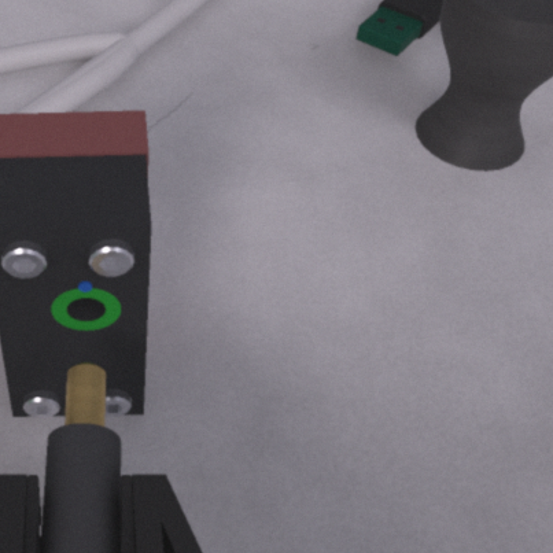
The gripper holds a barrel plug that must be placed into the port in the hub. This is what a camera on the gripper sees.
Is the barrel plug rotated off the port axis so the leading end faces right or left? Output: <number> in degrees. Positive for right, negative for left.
+2

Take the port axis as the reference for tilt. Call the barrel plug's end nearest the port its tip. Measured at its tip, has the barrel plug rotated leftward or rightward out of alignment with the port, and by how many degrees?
Rightward, 2°

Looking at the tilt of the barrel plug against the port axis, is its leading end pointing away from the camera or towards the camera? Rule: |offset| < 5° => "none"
none
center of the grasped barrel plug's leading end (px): (86, 369)
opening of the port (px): (86, 309)
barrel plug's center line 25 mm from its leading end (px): (80, 547)
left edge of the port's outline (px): (66, 309)
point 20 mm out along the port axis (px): (87, 430)

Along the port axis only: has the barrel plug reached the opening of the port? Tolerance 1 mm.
no
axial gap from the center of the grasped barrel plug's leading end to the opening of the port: 10.1 mm
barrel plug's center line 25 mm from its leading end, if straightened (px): (88, 545)
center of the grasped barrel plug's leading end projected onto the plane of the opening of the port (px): (86, 312)
